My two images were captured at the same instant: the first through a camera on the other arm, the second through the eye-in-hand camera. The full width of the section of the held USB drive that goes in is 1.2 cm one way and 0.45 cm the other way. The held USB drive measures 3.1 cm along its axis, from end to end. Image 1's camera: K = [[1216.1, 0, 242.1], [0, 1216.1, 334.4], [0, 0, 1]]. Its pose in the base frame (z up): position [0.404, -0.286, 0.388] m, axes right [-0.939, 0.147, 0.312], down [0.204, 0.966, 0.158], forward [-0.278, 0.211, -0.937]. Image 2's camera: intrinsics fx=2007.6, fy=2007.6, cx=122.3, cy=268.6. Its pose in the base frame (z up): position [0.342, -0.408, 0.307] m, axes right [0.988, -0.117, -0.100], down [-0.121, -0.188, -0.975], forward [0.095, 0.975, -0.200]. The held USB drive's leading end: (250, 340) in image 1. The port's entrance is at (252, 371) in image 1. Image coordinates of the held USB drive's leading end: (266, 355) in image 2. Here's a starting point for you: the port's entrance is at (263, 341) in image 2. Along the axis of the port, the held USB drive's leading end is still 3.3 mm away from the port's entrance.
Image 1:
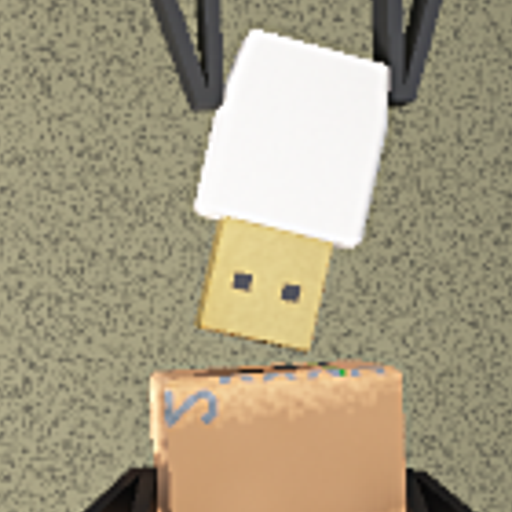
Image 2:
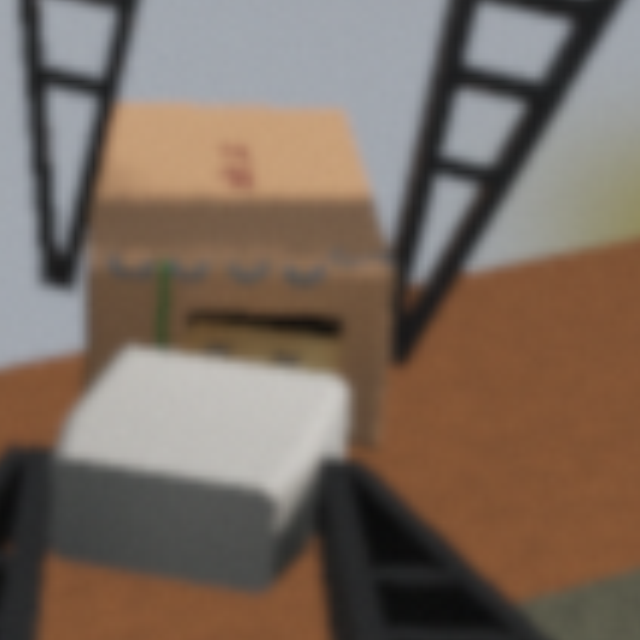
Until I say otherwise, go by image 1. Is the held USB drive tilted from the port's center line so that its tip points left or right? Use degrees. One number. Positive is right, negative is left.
-15.3
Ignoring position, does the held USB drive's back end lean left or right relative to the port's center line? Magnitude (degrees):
15.3° right
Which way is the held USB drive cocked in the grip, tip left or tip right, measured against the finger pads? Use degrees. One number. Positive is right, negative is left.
-15.5
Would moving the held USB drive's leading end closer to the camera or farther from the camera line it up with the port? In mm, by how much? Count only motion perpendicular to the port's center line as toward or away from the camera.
0 mm
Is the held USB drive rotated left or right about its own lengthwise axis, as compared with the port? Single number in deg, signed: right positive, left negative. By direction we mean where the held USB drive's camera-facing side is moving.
0.0
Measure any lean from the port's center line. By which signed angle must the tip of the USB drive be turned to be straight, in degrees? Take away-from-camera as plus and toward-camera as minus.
+3.0°
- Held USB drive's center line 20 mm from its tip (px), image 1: (292, 156)
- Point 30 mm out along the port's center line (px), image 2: (284, 509)
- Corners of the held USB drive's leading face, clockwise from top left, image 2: (194, 318), (344, 339), (340, 393), (191, 371)
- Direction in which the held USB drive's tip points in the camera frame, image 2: [0.29, -0.31, 0.91]
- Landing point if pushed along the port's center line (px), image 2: (265, 340)
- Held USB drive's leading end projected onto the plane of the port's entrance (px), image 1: (252, 371)
